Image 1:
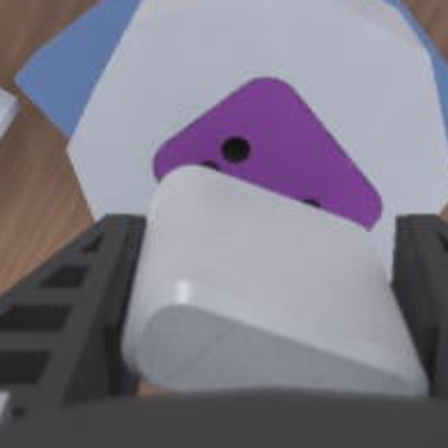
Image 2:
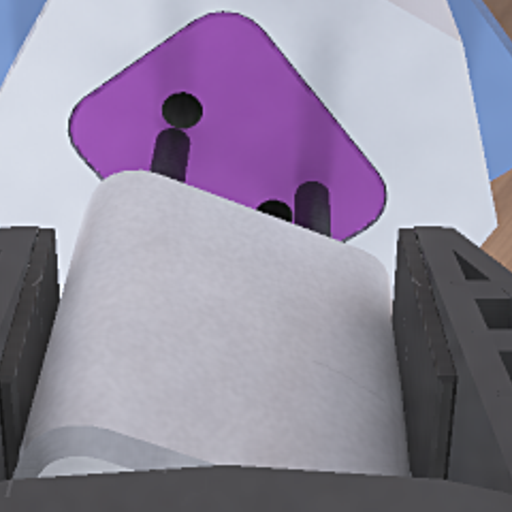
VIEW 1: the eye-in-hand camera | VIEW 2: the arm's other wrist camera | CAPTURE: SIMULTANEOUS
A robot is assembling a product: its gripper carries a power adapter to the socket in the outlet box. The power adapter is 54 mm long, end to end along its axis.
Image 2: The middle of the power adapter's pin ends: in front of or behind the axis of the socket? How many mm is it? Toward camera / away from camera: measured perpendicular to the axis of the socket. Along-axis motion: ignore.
0 mm

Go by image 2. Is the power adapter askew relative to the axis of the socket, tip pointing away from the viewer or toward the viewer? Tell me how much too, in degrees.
toward, 5°

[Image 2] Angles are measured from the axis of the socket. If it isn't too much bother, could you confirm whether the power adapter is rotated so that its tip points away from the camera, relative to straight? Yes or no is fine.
No

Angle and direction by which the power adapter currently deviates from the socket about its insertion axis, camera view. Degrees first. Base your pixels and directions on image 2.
30° counterclockwise

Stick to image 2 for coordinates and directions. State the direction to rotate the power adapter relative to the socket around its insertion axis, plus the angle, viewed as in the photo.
clockwise, 30°

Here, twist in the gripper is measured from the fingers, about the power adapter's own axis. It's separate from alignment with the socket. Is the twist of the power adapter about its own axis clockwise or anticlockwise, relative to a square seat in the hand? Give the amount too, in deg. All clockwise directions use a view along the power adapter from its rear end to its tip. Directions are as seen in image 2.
clockwise, 23°

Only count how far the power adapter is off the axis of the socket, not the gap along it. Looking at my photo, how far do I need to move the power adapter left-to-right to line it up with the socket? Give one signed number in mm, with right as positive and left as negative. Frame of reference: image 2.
-2 mm

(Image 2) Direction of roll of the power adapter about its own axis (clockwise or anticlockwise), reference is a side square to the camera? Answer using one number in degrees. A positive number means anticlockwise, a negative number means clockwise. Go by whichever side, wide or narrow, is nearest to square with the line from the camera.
-20

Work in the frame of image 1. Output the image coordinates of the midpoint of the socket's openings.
(269, 188)

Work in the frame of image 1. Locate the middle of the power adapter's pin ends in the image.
(258, 190)

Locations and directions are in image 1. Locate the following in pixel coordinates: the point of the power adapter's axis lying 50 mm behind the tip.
(276, 356)

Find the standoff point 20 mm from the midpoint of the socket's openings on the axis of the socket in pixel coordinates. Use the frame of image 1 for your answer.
(274, 250)

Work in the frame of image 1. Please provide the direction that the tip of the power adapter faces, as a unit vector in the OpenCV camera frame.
[-0.06, -0.28, 0.96]

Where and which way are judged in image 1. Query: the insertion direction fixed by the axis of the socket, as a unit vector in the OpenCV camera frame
[-0.04, -0.37, 0.93]

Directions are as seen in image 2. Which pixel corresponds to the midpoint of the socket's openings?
(228, 164)

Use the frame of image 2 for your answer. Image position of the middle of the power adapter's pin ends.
(243, 166)

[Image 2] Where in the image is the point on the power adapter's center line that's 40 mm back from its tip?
(225, 411)

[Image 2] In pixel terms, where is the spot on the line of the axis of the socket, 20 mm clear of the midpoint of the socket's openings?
(222, 255)

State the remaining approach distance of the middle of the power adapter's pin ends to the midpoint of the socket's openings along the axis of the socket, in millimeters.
1 mm

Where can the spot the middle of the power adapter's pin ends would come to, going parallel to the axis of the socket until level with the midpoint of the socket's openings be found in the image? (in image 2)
(243, 164)

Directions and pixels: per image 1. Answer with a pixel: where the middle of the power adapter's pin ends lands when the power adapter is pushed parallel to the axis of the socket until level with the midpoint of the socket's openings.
(258, 189)
